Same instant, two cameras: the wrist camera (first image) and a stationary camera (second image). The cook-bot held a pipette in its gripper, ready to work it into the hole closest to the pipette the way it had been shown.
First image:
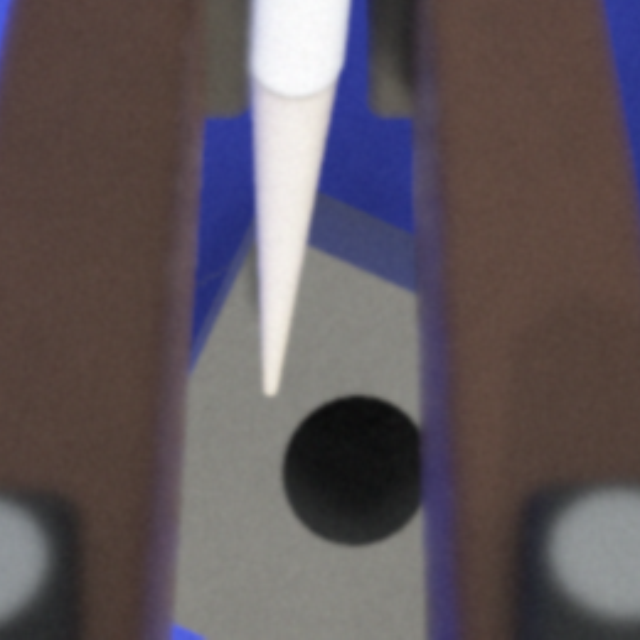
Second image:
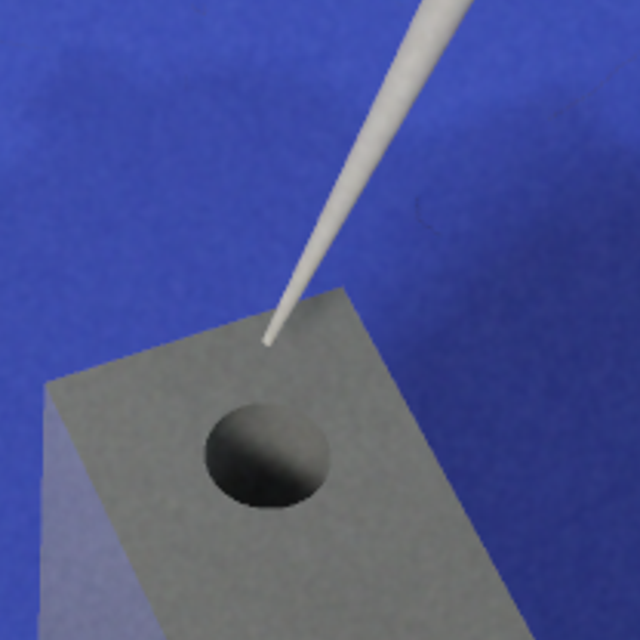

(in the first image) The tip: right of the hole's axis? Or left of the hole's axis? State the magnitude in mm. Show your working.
Tip at [270, 388], hole at [356, 470]
Gap along the axis ≈ 3.9 mm
Pushed straight in, it lands at [271, 381]
Its miss has a component of 86.5 px left
Scale that way ≈ 13.29 px/mm
Offset = 86.5 / 13.29 = 6.5 mm
Answer: left, 6.5 mm
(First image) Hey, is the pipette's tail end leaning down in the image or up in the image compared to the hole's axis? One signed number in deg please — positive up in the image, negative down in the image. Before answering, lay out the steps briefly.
Tip at [270, 388]
50 mm back along its center line: [294, 76]
If it were straight, that would be at [256, 514]
The difference has a component of 426.1 px up in the image
At about 17.93 px/mm, that's 426.1 / 17.93 = 23.8 mm
Its tail end leans asin(23.8 / 50) = 28° that way, so its tip points down in the image
Answer: 28
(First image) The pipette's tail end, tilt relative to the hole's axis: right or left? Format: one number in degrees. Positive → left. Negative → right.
-2
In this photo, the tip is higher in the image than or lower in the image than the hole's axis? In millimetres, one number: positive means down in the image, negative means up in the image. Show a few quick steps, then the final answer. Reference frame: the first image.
Tip at [270, 388], hole at [356, 470]
Gap along the axis ≈ 3.9 mm
Pushed straight in, it lands at [271, 381]
Its miss has a component of 90.8 px up in the image
Scale that way ≈ 13.46 px/mm
Offset = 90.8 / 13.46 = 6.7 mm
Answer: -6.7
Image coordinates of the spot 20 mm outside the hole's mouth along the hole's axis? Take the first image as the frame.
[361, 520]
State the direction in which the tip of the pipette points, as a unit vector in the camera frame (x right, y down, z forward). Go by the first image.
[-0.13, 0.57, 0.81]
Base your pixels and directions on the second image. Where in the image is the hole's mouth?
[267, 455]
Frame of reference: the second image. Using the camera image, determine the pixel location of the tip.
[267, 342]
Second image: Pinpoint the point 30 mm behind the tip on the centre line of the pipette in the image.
[419, 53]
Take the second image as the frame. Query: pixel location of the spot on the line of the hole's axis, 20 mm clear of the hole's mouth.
[288, 317]
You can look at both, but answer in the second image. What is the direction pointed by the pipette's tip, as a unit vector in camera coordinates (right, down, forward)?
[-0.35, 0.68, 0.65]
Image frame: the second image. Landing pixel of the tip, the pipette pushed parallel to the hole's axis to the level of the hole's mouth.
[263, 368]
